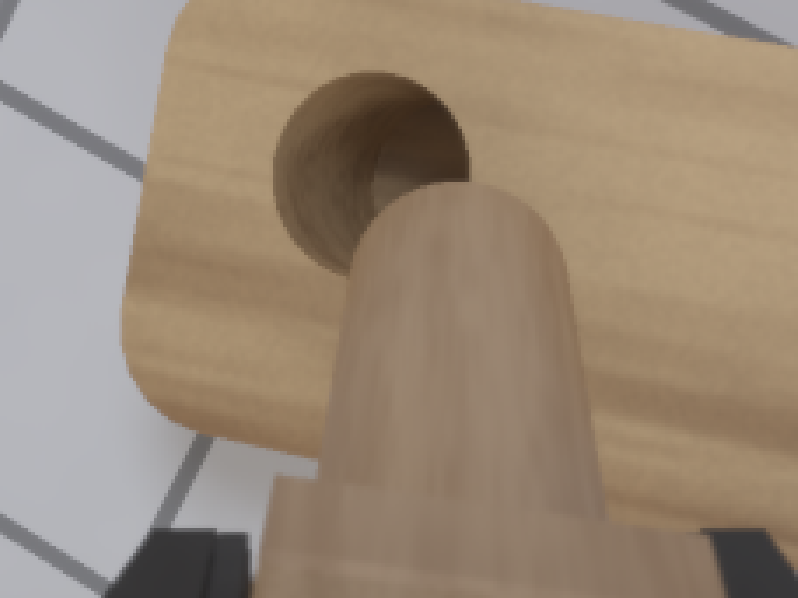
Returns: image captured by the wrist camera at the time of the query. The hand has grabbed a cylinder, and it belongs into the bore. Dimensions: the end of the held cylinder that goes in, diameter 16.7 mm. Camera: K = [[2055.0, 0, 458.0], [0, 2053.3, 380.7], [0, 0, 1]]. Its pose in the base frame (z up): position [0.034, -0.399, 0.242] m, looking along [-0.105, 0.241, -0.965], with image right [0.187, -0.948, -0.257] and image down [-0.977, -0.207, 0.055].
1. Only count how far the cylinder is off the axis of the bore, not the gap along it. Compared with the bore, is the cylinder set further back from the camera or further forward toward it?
Further forward
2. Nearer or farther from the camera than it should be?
nearer
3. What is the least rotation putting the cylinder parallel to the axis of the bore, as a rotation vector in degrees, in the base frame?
[-18, 14, 0]
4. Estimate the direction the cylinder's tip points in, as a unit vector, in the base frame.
[0.24, 0.30, -0.92]
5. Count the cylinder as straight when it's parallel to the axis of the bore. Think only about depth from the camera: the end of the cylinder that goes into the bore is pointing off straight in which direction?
Away from the camera
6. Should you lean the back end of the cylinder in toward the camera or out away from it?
away
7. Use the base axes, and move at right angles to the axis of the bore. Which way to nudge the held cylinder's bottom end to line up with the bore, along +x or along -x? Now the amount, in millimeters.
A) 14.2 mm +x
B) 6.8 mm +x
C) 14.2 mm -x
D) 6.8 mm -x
B
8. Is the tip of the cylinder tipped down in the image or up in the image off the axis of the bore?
Up
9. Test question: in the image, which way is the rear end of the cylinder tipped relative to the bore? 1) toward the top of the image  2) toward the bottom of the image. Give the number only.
2
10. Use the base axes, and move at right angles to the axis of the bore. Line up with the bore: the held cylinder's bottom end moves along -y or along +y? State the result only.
+y
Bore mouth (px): x=370, y=176
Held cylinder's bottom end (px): x=458, y=287
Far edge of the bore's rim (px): x=272, y=171
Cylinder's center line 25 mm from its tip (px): x=458, y=405
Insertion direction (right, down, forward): [0.26, -0.05, 0.96]
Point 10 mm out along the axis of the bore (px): x=332, y=171
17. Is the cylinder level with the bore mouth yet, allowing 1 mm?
No
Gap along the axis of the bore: 11.9 mm
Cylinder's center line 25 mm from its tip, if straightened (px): x=359, y=291
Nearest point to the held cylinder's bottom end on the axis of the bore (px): x=324, y=169
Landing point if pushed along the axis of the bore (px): x=496, y=286
